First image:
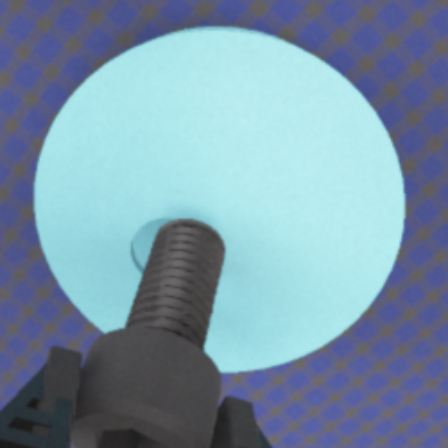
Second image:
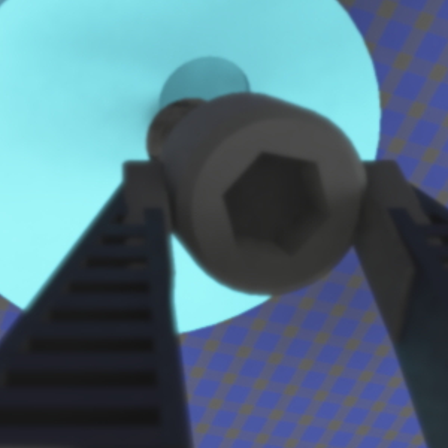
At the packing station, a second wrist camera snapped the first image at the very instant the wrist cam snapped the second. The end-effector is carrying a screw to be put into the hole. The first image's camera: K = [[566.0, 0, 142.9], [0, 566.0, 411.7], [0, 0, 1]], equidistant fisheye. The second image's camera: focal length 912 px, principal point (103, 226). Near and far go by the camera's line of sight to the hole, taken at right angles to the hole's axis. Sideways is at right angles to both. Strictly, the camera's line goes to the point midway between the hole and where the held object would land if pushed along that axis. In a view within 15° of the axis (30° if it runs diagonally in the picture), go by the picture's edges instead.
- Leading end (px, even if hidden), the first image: (190, 244)
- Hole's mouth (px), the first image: (167, 251)
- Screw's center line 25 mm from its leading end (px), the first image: (171, 311)
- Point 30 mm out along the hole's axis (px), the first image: (154, 303)
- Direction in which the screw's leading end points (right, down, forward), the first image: [0.24, -0.83, 0.51]
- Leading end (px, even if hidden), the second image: (187, 141)
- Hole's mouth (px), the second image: (205, 100)
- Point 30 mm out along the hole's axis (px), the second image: (239, 165)
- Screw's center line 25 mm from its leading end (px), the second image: (215, 161)
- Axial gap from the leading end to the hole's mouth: 5.4 mm
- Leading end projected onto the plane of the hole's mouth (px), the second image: (182, 130)
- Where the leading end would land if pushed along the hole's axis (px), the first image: (192, 237)

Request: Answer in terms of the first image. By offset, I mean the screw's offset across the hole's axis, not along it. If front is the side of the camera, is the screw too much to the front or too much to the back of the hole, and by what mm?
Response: Too much to the front, 6.0 mm.

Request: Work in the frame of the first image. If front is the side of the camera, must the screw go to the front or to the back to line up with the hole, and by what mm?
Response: To the back, 6.0 mm.

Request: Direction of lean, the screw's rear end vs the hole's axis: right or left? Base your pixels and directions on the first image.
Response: Left

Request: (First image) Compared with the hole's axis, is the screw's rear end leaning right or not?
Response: No

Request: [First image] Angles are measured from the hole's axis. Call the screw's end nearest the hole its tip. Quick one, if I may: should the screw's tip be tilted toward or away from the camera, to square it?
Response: Away

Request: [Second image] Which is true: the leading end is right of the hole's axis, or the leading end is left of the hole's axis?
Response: Left

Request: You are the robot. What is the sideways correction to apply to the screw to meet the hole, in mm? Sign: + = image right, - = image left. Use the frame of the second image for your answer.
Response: +7.4 mm
